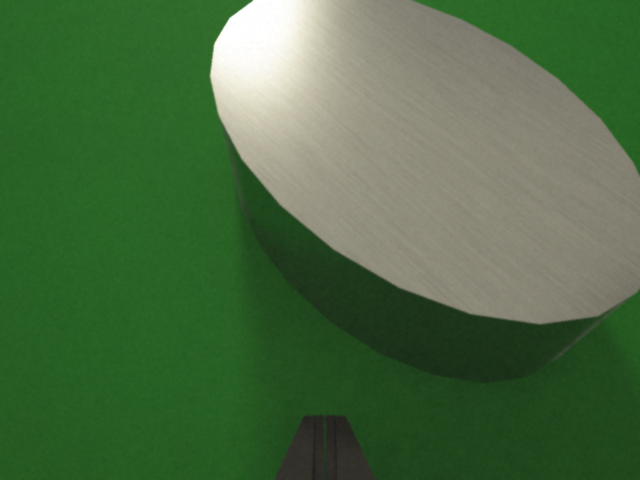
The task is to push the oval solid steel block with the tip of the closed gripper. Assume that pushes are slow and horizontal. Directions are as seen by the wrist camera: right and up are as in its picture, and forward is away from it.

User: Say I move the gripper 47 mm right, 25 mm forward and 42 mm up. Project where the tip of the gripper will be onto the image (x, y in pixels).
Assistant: (490, 241)

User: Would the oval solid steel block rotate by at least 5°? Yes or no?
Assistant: Yes

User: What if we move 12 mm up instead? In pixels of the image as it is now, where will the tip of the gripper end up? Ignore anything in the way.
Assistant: (324, 370)

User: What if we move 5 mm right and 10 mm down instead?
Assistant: (344, 466)

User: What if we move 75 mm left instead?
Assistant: (1, 421)

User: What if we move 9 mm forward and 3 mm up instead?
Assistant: (324, 397)
